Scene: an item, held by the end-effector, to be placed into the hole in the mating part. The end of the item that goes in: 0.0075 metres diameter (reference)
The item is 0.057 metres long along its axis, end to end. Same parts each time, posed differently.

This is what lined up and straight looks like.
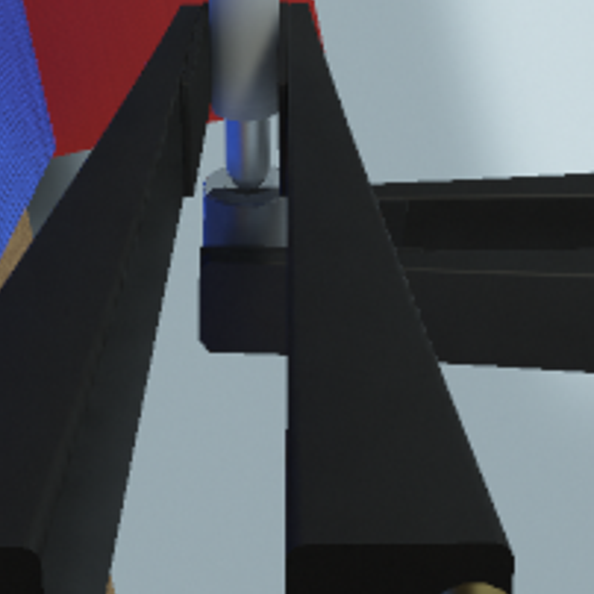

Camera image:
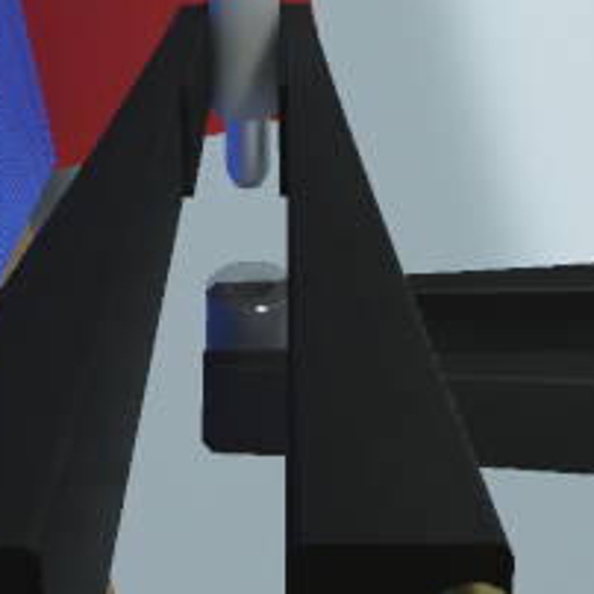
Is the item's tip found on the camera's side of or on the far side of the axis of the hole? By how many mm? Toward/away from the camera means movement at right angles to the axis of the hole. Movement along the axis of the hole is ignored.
0.1 mm to the camera's side

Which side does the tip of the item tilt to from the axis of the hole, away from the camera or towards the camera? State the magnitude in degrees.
0.0°

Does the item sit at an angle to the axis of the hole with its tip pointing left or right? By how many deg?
0.0°

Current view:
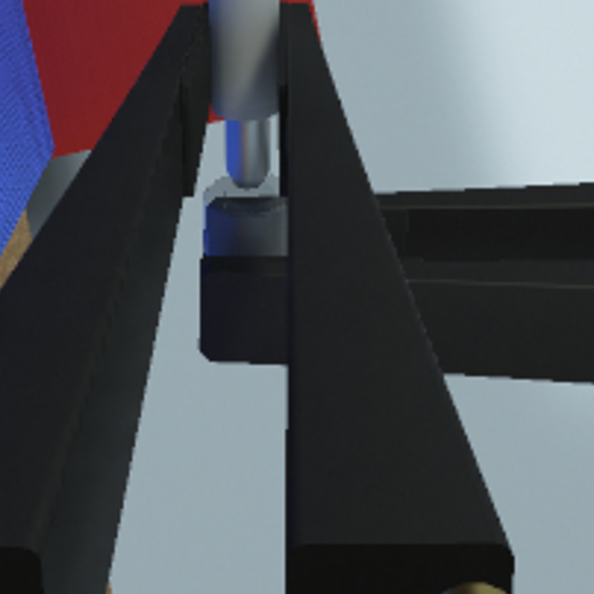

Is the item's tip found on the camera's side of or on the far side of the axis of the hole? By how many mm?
0.4 mm to the far side

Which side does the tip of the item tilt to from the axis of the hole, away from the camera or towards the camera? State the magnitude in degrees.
0.0°

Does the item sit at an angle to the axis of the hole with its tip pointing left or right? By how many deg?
0.2° right

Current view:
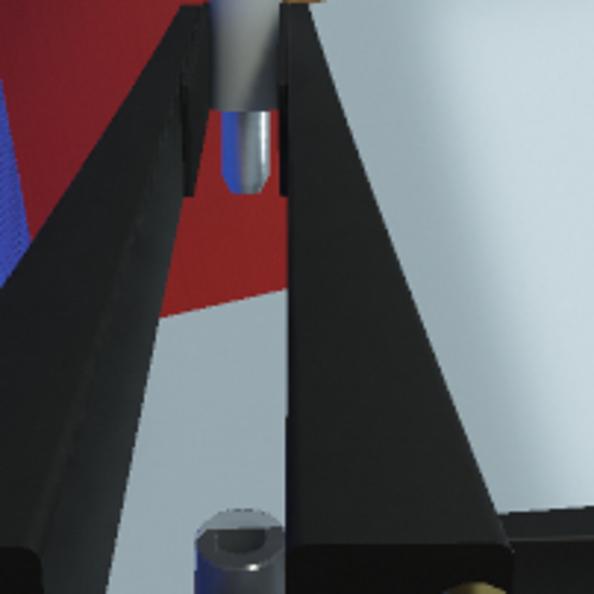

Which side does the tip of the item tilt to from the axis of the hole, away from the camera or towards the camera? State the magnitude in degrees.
7.7° towards

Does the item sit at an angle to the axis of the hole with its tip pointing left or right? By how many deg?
0.9° left

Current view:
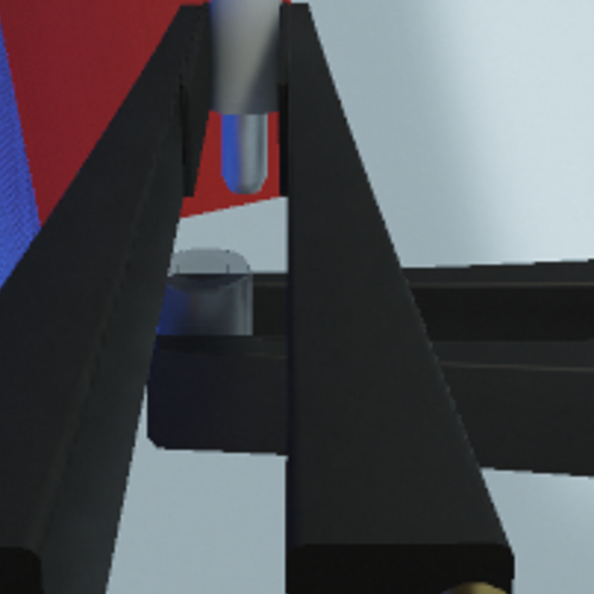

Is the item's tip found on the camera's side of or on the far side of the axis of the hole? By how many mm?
2.3 mm to the far side

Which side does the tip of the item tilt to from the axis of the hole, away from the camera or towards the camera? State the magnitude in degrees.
6.9° towards

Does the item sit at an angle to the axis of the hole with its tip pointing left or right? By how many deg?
1.1° left

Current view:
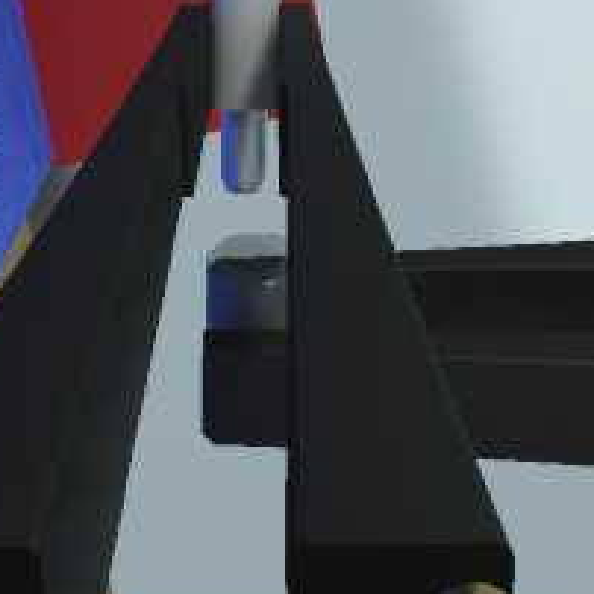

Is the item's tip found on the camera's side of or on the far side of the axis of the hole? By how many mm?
8.4 mm to the far side

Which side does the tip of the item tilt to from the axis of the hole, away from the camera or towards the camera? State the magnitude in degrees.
17.5° towards

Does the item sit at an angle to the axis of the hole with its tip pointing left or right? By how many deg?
2.4° left

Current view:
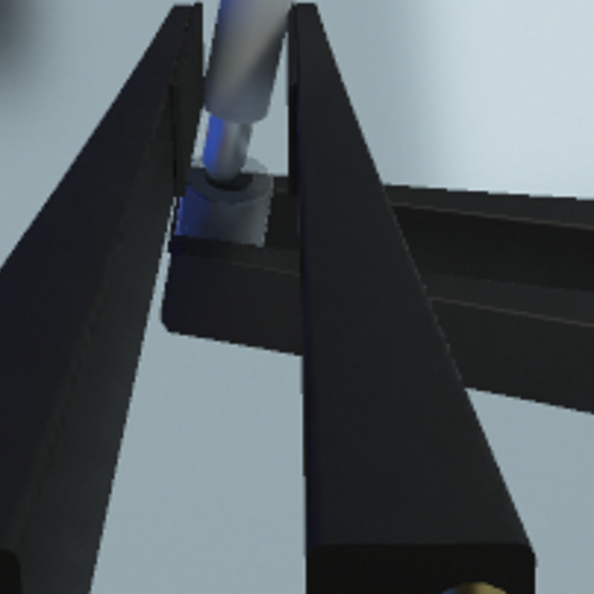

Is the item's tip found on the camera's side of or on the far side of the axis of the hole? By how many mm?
0.4 mm to the far side

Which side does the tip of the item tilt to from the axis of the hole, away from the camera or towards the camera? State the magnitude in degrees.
0.8° towards

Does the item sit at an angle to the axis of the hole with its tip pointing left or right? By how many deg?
2.9° left

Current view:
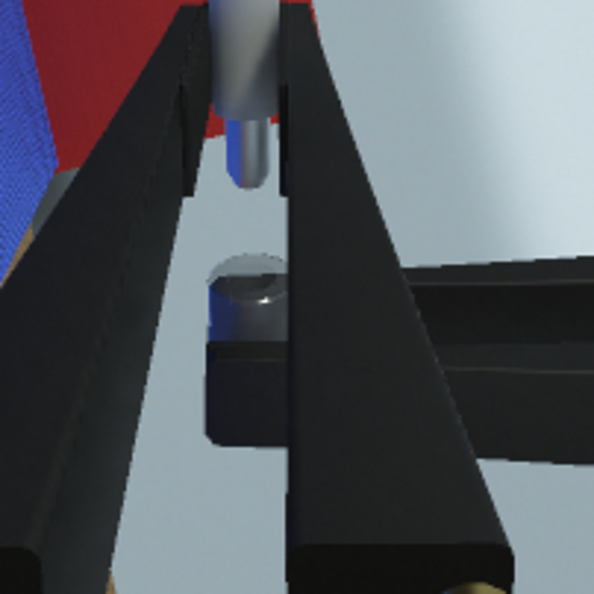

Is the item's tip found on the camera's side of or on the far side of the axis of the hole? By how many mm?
0.2 mm to the camera's side

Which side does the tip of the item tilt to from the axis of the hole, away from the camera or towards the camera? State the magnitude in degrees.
0.2° towards

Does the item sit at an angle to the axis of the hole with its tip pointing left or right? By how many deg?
0.3° right
